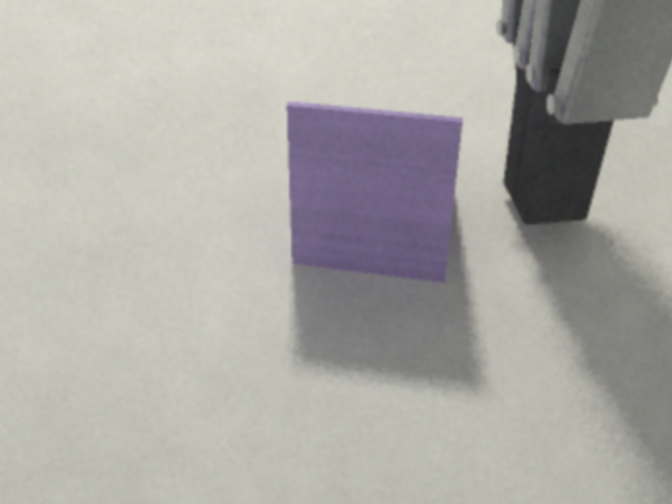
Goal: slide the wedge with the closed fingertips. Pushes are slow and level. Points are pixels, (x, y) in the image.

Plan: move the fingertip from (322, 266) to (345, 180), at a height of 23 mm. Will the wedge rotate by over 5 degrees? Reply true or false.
true
